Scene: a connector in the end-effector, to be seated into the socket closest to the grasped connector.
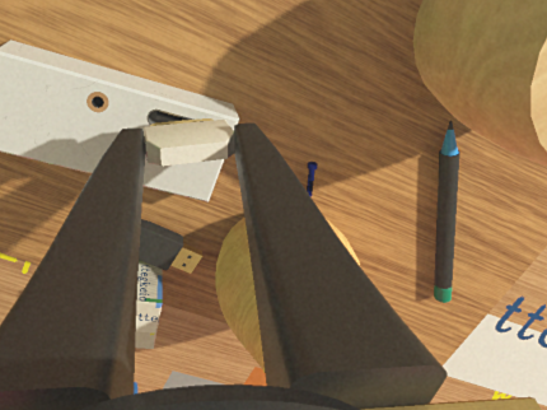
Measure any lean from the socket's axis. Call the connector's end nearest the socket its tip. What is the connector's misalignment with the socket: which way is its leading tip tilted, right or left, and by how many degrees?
Left, 7 degrees
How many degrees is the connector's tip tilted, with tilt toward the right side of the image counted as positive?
-7°
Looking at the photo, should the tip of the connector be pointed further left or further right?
It should be pointed further right.
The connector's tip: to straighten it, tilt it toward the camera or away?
Toward, by 2°.
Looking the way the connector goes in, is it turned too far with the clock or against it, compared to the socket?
Against it
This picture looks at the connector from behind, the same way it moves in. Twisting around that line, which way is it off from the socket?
Counterclockwise.
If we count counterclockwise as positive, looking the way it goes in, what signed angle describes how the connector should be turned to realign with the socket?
-20°
